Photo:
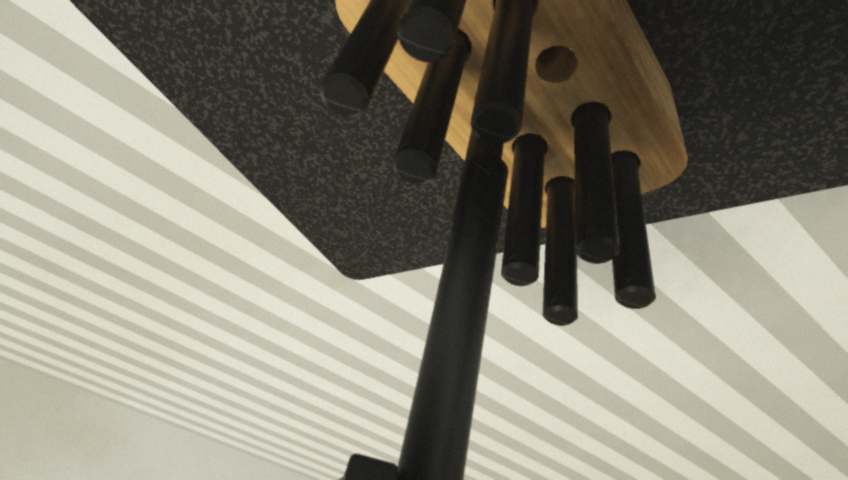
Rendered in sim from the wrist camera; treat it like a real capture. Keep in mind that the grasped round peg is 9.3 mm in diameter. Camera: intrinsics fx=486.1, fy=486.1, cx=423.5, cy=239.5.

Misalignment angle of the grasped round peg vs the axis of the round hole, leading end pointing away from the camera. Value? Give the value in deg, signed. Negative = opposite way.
-2

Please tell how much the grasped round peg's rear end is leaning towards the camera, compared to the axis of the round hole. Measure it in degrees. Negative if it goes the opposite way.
-2

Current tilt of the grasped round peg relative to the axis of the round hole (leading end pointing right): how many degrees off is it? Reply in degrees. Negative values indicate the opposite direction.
+1
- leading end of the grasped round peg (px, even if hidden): x=487, y=167
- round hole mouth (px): x=555, y=65
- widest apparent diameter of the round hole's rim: 42 px
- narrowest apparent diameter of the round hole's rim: 36 px
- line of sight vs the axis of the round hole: 29°
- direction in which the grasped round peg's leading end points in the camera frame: [0.21, -0.77, 0.60]
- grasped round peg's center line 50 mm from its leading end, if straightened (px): x=452, y=385
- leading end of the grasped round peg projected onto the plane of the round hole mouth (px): x=503, y=63
